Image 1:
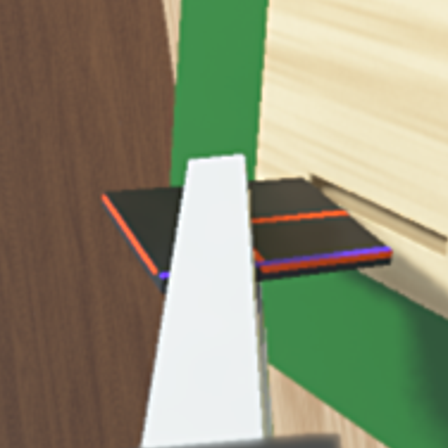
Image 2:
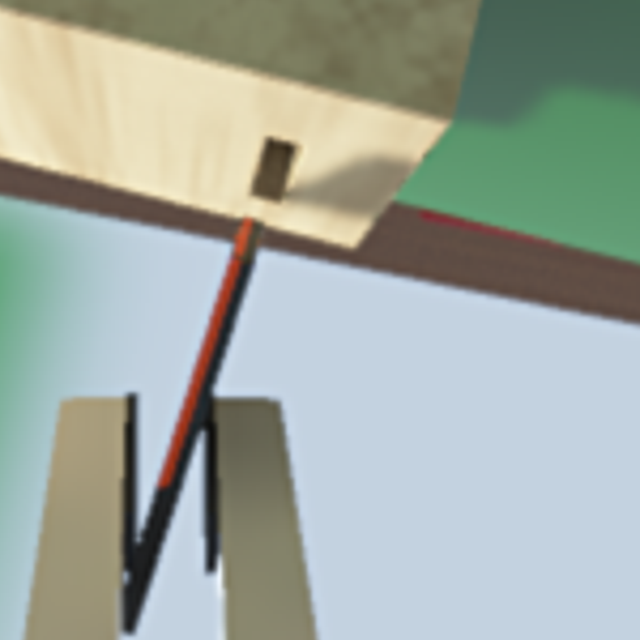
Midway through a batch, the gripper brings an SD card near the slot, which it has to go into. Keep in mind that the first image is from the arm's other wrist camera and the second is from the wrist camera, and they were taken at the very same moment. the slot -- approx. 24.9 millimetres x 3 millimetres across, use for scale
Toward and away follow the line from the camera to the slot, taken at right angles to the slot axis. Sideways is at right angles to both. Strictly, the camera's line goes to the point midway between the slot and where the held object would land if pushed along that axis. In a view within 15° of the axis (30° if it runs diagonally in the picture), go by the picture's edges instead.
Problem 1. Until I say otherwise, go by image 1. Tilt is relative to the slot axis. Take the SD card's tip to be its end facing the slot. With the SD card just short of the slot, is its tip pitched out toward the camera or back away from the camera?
Out toward the camera
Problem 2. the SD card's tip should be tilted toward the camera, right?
no
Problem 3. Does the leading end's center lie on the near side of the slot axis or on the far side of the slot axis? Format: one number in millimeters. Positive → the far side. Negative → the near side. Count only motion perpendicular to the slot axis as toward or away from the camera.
0.1
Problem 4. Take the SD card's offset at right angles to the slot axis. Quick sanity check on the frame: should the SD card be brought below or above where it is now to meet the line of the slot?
Below
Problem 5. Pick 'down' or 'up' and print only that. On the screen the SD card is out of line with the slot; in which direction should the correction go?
down
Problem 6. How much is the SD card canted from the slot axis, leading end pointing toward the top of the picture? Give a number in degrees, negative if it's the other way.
-14.3
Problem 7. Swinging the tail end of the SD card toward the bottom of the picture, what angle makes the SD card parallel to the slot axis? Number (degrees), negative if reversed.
14.3
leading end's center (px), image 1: (344, 217)
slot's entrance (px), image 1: (372, 213)
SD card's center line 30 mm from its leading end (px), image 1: (144, 236)
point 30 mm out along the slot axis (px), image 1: (221, 279)
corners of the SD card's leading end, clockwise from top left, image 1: (304, 176), (394, 249), (391, 264), (302, 189)
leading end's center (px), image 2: (248, 237)
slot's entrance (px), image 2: (274, 174)
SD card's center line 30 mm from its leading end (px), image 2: (144, 559)
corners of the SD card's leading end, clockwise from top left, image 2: (243, 214), (265, 221), (255, 264), (229, 256)
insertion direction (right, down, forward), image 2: [0.25, -0.95, 0.17]
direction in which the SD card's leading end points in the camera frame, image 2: [0.30, -0.94, -0.15]
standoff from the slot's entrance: 5.7 mm
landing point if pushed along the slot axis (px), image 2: (265, 173)
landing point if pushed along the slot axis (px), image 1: (369, 206)
